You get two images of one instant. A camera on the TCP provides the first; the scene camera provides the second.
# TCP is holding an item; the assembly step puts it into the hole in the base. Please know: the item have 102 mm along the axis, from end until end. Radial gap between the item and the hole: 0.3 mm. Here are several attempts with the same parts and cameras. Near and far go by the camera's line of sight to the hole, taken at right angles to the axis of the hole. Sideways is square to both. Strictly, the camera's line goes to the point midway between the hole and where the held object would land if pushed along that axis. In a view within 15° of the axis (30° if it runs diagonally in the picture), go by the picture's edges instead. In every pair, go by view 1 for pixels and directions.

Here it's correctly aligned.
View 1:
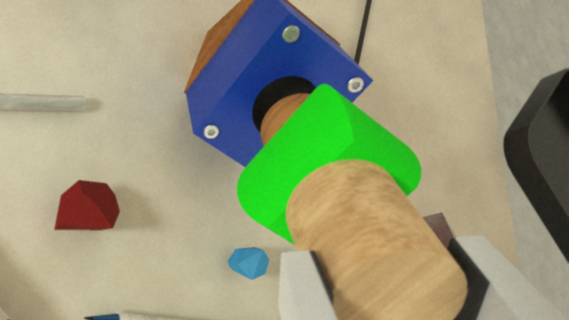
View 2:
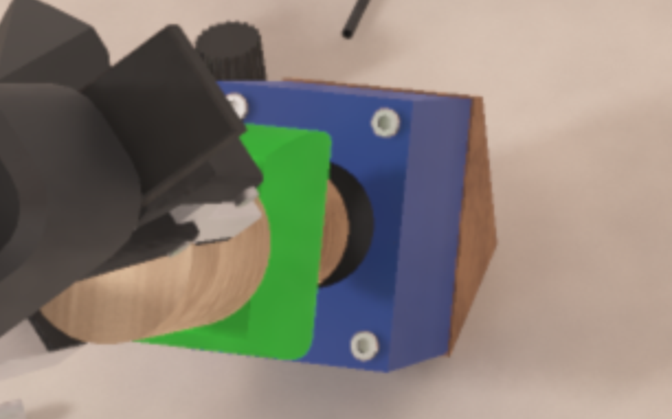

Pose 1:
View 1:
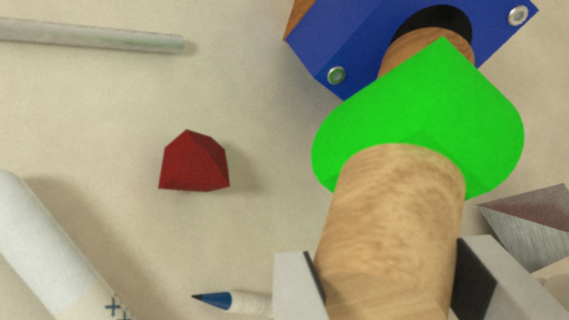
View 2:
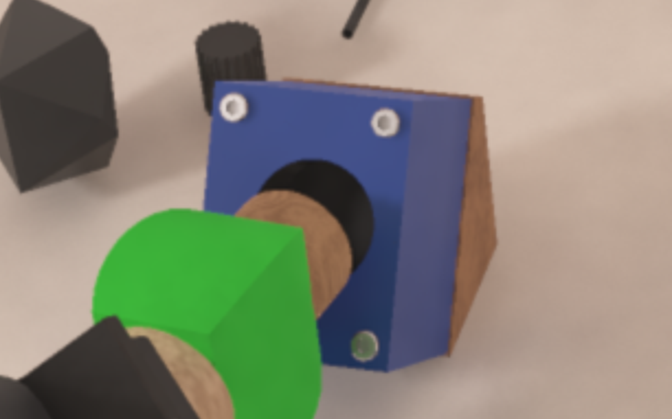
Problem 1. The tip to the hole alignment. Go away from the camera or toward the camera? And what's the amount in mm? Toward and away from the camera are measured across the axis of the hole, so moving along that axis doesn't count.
1 mm away
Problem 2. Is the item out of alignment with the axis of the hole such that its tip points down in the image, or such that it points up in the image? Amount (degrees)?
29° up
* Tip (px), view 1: (426, 62)

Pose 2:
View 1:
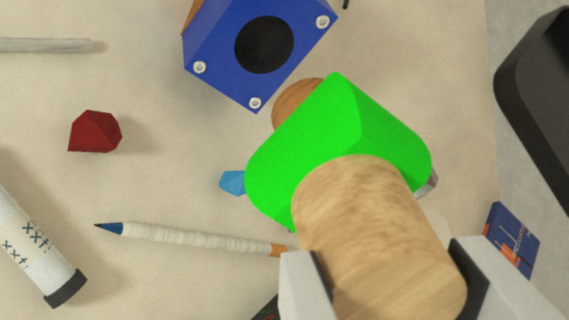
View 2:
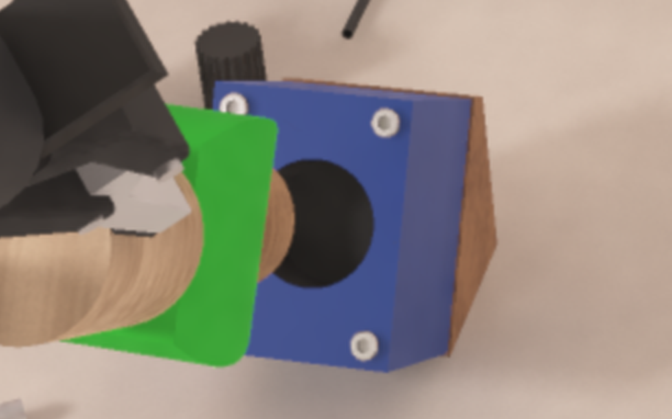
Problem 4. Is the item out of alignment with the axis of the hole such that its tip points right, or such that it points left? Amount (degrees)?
0°
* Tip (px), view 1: (307, 110)
